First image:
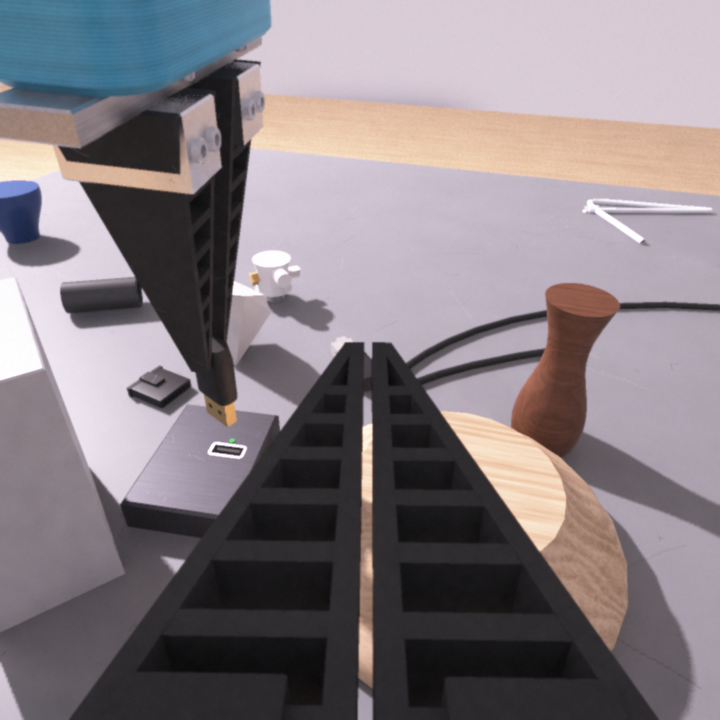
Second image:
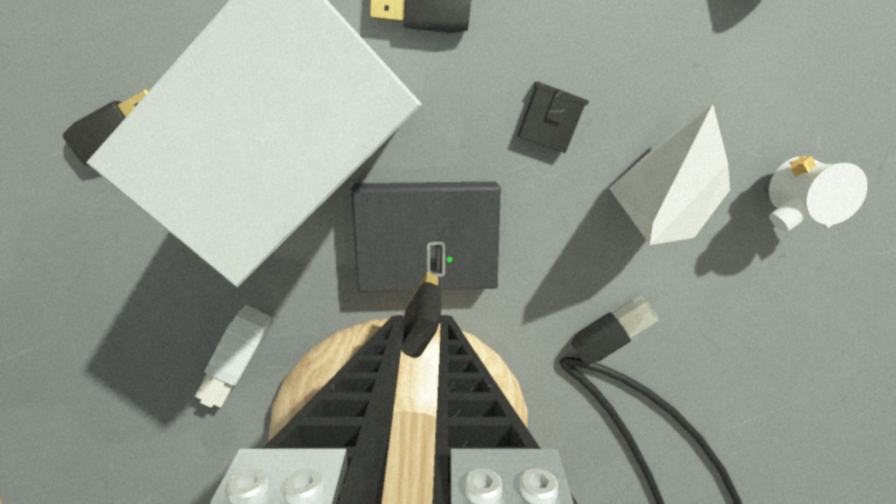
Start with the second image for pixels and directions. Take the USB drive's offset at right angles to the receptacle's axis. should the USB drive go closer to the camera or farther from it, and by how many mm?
closer to the camera, 2.2 mm

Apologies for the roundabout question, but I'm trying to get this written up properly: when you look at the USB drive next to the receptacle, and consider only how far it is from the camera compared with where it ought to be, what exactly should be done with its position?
Move it closer to the camera

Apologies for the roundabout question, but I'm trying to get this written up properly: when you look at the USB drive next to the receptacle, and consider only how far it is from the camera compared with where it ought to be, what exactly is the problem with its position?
It's too far from the camera

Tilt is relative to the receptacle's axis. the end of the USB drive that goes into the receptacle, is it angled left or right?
right

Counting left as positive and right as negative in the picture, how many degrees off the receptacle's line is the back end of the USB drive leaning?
4°

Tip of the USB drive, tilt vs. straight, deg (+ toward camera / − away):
2°

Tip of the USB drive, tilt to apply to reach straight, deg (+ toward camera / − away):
-2°

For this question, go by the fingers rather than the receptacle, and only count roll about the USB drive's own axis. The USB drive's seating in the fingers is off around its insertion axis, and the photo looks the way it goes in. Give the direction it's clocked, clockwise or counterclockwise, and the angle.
clockwise, 30°

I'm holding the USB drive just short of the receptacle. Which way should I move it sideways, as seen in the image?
Right.

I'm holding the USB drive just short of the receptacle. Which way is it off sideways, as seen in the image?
Left.

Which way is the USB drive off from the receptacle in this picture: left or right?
left

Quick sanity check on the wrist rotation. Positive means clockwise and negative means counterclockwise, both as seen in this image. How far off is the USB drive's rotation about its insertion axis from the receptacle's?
30°

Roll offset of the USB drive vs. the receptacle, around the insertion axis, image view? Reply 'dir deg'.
cw 30
